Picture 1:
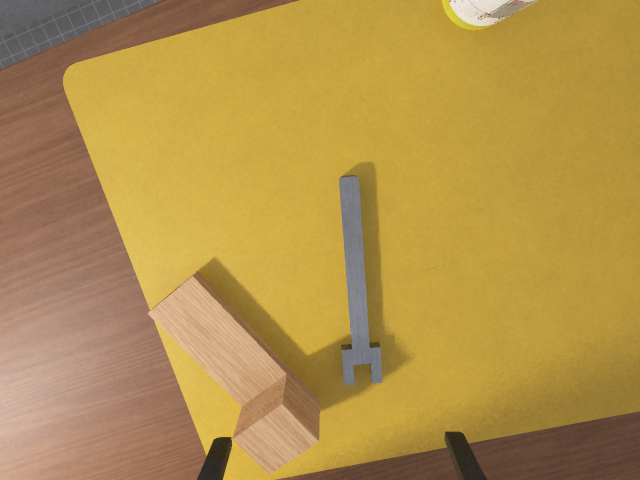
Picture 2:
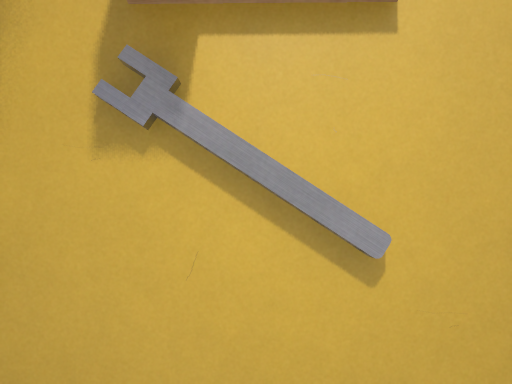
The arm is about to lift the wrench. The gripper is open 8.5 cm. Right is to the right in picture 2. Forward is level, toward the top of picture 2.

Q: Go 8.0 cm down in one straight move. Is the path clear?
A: Yes
